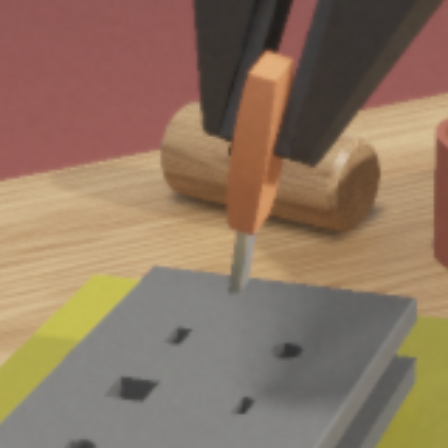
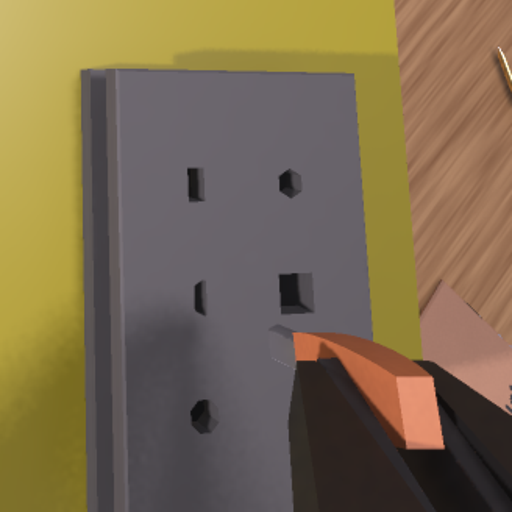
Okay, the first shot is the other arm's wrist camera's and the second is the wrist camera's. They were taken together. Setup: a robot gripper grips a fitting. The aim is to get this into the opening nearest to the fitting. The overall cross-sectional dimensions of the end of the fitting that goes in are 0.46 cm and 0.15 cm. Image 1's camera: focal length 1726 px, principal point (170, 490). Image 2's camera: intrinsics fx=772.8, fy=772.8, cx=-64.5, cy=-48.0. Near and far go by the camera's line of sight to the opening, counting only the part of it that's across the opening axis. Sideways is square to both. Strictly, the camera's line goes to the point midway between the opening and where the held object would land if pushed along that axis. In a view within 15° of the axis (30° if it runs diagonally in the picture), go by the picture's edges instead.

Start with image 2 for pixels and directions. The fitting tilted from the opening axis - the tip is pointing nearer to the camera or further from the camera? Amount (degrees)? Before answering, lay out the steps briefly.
If it were straight, the fitting would be seen about 38° from end-on
It's seen about 23° from end-on
Its back end leans 38 - 23 = 15° nearer to the camera, so its tip points further from the camera
Answer: Further, 15°

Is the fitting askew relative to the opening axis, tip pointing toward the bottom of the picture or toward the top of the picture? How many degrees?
Down, 1°

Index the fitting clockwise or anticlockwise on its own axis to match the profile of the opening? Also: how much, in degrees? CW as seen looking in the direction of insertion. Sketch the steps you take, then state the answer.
Across its tip, its midline runs from (272, 323) to (276, 362)
Matched to the opening, that would run from (272, 323) to (276, 362)
So it's rolled about 0°
Answer: 0°
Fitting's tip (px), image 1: (239, 285)
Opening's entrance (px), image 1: (243, 406)
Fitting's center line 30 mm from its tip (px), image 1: (269, 77)
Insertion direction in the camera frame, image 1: [0.06, 0.85, 0.53]
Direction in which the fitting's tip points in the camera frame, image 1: [-0.09, 0.72, 0.69]
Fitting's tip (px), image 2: (274, 343)
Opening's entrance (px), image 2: (200, 298)
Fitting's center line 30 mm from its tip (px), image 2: (410, 408)
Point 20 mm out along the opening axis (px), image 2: (287, 342)
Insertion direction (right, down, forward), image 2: [-0.21, 0.16, 0.96]
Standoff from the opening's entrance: 17.0 mm
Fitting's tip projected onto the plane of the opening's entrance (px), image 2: (202, 305)
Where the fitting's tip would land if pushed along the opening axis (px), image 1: (244, 402)

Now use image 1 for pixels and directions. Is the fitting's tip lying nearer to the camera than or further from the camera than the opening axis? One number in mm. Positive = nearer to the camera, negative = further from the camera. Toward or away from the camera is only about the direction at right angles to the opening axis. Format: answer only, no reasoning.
-1.1

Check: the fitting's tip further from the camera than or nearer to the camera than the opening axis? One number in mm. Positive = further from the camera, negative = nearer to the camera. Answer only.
1.1
